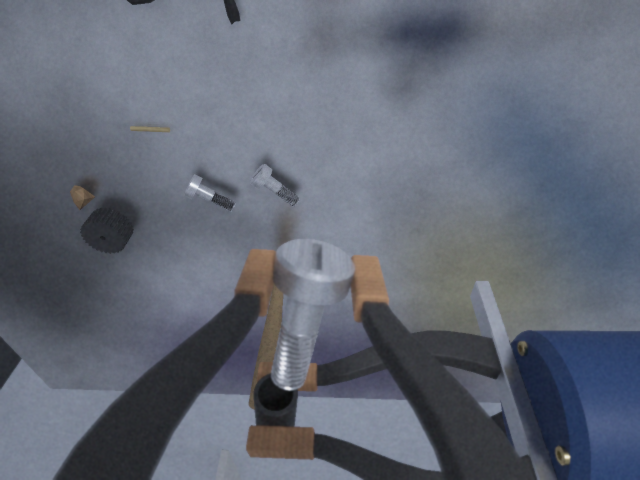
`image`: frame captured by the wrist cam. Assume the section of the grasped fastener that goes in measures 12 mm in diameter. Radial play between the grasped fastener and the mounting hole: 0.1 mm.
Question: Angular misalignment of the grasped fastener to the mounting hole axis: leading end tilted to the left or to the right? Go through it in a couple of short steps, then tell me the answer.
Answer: Leading end at (288, 376)
30 mm back along its center line: (305, 304)
If it were straight, that would be at (290, 328)
The difference has a component of 14.4 px to the right
At about 3.44 px/mm, that's 14.4 / 3.44 = 4.2 mm
Its tail end leans asin(4.2 / 30) = 8° that way, so its leading end points to the left
Final answer: Left
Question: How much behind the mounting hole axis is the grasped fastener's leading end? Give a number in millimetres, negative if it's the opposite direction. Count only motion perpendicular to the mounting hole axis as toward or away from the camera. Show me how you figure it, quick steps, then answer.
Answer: Leading end at (288, 376), mounting hole at (275, 393)
Gap along the axis ≈ 7.3 mm
Pushed straight in, it lands at (287, 386)
Its miss has a component of 6.8 px away from the viewer
Scale that way ≈ 2.85 px/mm
Offset = 6.8 / 2.85 = 2.4 mm
Final answer: 2.4
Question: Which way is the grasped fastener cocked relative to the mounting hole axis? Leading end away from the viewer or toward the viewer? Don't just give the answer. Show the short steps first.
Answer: If it were straight, the grasped fastener would be seen about 25° from end-on
It's seen about 45° from end-on
Its tail end leans 45 - 25 = 20° away from the viewer, so its leading end points toward the viewer
Final answer: Toward
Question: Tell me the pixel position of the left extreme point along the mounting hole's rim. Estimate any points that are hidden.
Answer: (258, 392)
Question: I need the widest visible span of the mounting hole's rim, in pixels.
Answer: 36 px
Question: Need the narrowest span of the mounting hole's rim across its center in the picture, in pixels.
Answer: 35 px
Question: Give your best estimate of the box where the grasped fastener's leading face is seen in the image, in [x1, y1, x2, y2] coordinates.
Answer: [271, 364, 304, 390]
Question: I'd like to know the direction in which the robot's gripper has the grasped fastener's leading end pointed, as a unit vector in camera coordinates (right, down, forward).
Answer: [-0.20, 0.88, 0.42]
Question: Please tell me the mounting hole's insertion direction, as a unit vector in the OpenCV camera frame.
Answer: [-0.07, 0.71, 0.70]
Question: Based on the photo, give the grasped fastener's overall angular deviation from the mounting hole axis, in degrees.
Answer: 20°
